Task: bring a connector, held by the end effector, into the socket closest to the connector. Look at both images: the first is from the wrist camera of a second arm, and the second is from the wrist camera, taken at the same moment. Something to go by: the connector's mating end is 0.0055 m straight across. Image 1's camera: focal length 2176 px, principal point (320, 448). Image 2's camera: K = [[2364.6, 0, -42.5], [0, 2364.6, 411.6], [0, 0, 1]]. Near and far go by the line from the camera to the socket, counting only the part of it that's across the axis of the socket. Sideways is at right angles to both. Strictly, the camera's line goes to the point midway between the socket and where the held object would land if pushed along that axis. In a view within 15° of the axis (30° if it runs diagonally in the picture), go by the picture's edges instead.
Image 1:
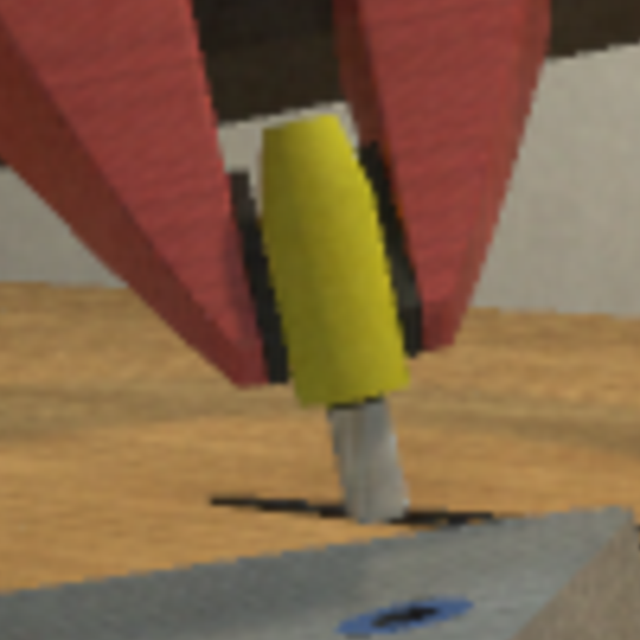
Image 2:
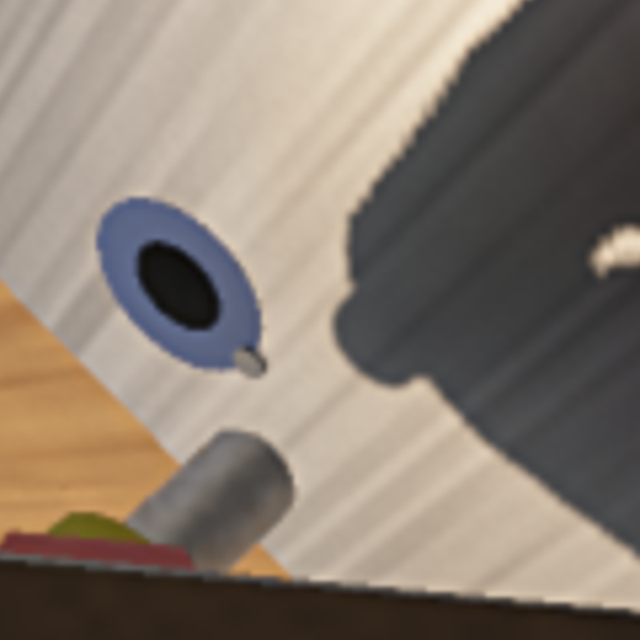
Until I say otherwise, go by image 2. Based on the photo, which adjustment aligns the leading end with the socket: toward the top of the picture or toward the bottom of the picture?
up

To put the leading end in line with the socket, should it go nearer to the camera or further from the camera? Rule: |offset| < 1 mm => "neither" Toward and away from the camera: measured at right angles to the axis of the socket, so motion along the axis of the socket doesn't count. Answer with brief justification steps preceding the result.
Image 2: leading end at (261, 462), socket at (178, 286)
Image 1: leading end at (379, 519), socket at (404, 616)
Let g be the gap along the axis, d the offset away from image 2's camera, and s the offset downward in image 2
s ≈ 9.9 mm
In image 2 it looks 2.9 mm out along the axis: 0.82 g + 0.57 d - 0.03 s = 2.9
In image 1 it looks -0.4 mm across the axis (right is positive): 0.93 d + 0.36 s = -0.4
Solving: g = 6.9 mm, d = -4.3 mm
=> further
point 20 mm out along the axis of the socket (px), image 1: (357, 379)
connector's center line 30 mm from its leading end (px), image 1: (310, 178)
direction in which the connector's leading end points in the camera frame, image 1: [0.20, 0.97, 0.11]
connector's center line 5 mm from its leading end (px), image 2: (203, 519)
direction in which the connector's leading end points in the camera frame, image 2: [0.66, -0.57, 0.49]
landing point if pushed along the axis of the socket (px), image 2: (338, 387)
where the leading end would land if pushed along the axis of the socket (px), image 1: (395, 595)

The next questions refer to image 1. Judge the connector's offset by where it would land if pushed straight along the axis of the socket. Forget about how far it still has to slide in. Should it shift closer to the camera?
Yes

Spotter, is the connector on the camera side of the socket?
No
